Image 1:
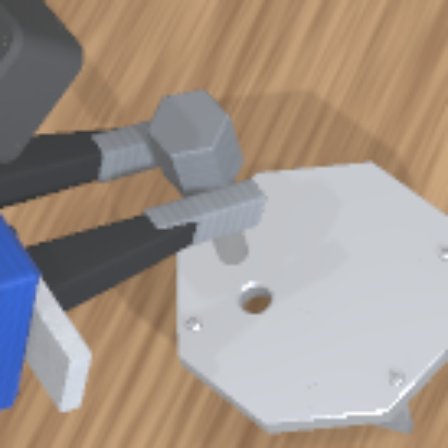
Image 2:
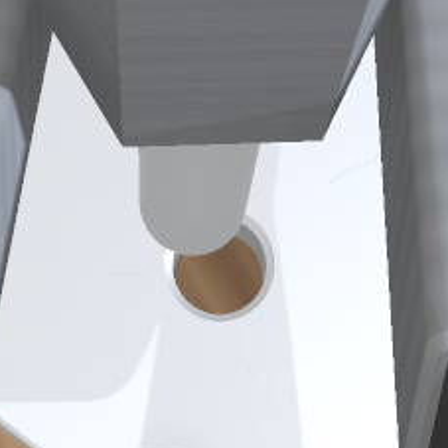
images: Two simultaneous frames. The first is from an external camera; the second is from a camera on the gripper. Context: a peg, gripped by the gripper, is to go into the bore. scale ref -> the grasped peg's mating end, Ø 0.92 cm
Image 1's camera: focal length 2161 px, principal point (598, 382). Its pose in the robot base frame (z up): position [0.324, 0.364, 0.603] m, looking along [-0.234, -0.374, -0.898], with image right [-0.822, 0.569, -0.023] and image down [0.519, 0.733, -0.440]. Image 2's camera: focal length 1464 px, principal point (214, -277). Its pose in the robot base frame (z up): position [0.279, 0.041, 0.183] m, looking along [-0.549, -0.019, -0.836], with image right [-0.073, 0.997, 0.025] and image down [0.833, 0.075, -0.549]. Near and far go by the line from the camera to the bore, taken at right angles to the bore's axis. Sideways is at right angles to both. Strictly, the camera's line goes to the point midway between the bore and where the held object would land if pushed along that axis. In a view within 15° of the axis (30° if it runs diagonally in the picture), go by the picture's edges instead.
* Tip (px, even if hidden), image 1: (233, 252)
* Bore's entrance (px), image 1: (255, 298)
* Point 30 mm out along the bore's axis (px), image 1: (238, 249)
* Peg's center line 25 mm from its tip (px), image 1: (218, 209)
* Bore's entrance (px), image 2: (219, 263)
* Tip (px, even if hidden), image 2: (192, 201)
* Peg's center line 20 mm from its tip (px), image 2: (200, 128)
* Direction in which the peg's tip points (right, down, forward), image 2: [-0.04, 0.54, 0.84]
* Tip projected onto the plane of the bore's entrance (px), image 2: (189, 270)
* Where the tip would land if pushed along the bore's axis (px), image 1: (247, 292)

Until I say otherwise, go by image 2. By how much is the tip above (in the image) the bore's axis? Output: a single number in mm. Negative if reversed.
-0.7

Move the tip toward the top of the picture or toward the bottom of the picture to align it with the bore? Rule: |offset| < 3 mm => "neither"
neither

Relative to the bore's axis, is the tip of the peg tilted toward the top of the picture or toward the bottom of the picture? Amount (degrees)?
0 degrees

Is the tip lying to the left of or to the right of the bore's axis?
Left

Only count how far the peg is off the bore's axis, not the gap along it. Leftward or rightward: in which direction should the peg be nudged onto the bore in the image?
Rightward

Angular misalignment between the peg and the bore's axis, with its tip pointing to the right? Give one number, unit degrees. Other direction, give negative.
-1
